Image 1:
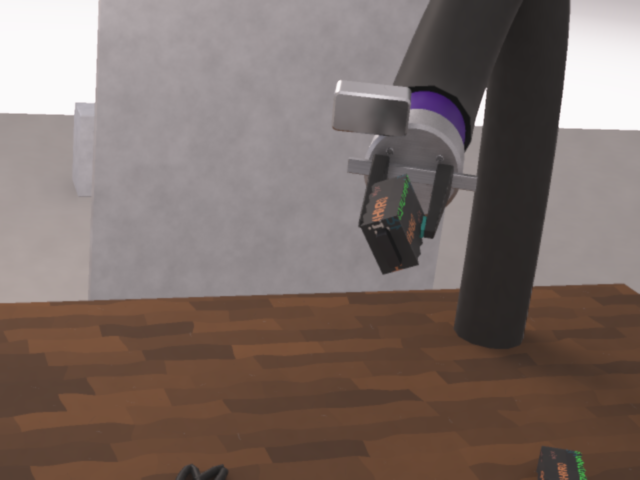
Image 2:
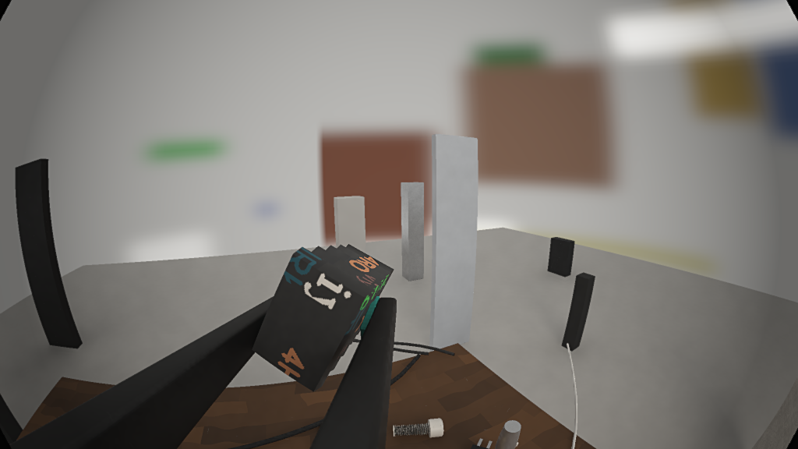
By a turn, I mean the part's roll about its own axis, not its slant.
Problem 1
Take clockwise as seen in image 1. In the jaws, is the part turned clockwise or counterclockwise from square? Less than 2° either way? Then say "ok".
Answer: counterclockwise
